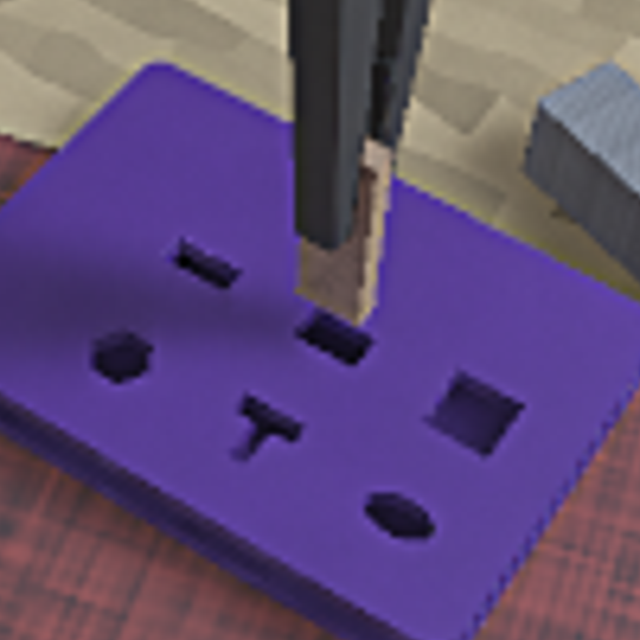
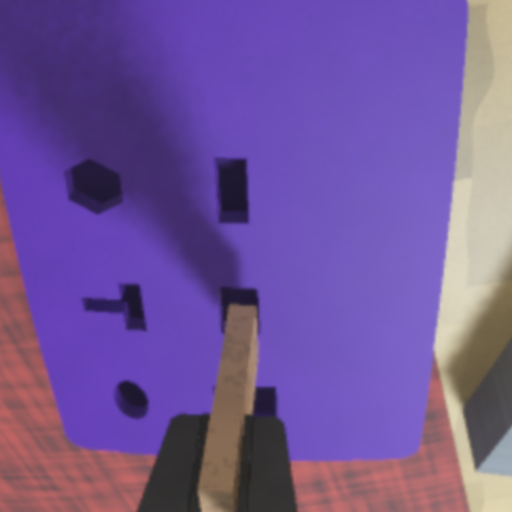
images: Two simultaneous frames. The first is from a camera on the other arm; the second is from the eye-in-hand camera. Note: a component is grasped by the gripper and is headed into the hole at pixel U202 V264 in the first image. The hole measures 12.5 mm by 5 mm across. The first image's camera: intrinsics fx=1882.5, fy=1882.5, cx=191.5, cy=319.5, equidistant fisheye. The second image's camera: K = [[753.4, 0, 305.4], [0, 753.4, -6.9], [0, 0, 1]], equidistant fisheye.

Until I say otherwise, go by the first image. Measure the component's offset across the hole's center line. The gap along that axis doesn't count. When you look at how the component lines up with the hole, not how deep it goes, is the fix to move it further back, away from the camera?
Yes
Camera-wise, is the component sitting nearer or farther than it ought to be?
nearer
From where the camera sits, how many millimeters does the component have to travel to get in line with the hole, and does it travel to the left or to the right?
22 mm, to the left
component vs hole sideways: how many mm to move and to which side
22 mm, left
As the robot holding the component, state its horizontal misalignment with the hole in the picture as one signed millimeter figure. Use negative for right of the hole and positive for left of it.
-22 mm
